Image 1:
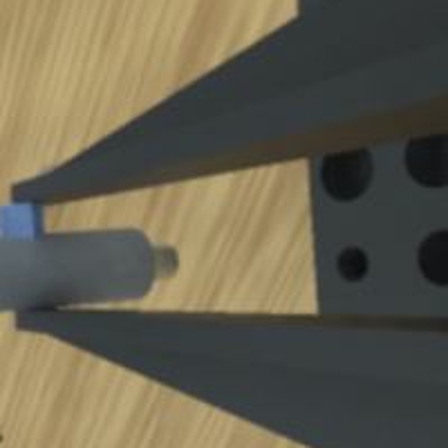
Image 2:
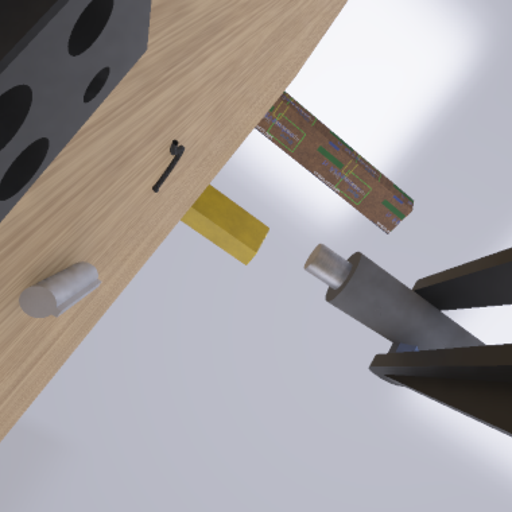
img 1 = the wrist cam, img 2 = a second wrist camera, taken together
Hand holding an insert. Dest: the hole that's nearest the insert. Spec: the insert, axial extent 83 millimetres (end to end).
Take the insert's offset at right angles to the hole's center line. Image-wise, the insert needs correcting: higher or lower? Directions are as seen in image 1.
Lower
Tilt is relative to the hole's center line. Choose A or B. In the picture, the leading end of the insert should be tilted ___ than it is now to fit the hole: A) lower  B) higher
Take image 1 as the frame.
A
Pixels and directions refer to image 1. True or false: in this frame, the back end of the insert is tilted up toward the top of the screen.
False
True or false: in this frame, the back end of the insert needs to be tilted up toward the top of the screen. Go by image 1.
True
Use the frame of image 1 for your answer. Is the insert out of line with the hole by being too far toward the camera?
No
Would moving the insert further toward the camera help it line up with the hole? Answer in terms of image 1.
Yes
